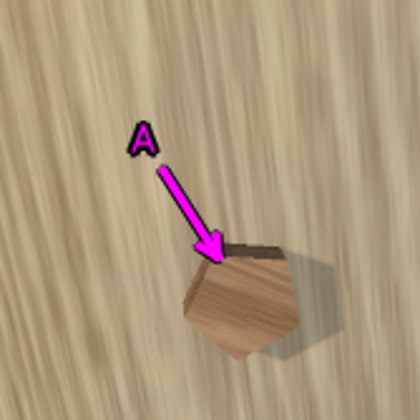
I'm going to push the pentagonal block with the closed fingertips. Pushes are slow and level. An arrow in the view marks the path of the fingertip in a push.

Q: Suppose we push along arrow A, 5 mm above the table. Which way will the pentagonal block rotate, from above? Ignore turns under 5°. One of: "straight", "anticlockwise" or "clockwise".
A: straight
